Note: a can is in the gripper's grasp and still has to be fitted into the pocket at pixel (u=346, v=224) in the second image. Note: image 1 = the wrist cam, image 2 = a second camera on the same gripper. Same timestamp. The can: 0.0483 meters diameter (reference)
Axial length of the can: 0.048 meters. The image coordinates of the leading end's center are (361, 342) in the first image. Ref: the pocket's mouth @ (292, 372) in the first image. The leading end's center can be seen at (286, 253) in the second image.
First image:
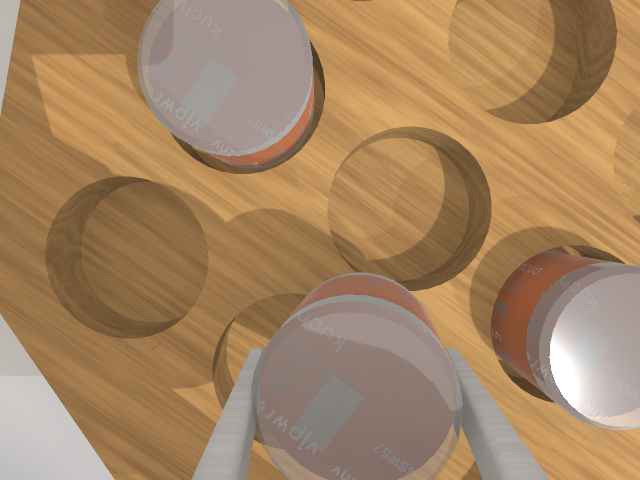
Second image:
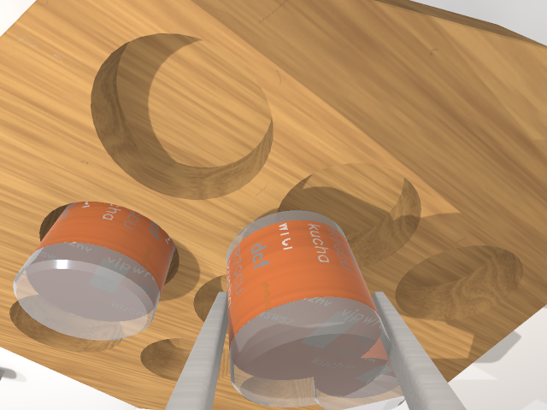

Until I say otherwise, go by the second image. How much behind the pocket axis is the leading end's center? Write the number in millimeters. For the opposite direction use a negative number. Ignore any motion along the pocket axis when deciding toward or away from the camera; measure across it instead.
8
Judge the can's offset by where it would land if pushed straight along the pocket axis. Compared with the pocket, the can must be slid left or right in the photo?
Right
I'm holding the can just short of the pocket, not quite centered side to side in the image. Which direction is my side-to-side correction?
Rightward.
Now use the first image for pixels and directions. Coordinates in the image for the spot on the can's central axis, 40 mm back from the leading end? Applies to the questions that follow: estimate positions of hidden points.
(354, 393)
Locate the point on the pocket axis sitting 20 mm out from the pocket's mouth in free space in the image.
(288, 397)
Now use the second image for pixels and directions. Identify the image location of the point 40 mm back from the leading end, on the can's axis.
(307, 347)
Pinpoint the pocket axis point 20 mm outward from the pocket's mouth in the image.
(356, 263)
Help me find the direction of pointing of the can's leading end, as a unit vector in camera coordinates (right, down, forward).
[-0.13, -0.63, 0.77]
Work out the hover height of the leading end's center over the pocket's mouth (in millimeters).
4 mm
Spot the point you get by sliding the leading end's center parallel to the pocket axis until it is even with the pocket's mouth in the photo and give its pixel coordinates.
(286, 245)
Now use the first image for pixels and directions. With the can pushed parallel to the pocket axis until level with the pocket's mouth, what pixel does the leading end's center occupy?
(359, 338)
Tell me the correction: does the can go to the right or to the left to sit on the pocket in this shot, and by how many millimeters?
To the left, 24 millimeters
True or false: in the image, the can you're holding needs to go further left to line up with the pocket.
True
